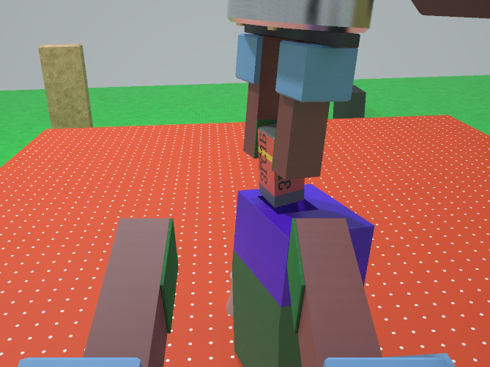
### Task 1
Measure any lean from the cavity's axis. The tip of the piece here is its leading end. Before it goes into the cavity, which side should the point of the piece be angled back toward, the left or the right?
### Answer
It should be angled back toward the left.

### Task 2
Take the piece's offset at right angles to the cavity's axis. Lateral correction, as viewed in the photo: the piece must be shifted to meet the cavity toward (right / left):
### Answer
Right

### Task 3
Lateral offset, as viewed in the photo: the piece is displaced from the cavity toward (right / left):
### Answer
Left

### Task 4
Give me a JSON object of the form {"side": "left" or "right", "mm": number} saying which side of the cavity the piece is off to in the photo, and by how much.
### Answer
{"side": "left", "mm": 3.7}

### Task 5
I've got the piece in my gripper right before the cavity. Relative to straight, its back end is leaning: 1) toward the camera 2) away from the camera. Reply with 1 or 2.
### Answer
1

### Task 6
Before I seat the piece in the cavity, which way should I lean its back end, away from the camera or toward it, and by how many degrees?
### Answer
Away from the camera, by 9 degrees.

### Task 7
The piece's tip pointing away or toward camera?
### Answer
away
